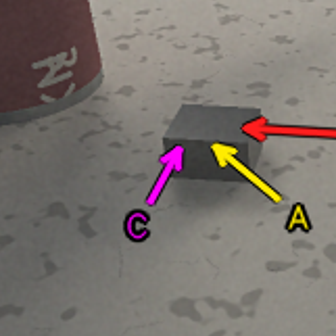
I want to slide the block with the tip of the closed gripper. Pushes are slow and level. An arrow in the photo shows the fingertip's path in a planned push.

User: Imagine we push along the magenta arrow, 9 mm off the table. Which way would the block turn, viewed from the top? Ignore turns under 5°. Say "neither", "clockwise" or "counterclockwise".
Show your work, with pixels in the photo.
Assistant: The push goes from (150, 201) to (178, 149).
In the photo, it goes mostly up.
The center of mass is at (215, 142).
The push's line passes left of the center of mass.
Pushing up, left of the center of mass, turns it clockwise.
Answer: clockwise
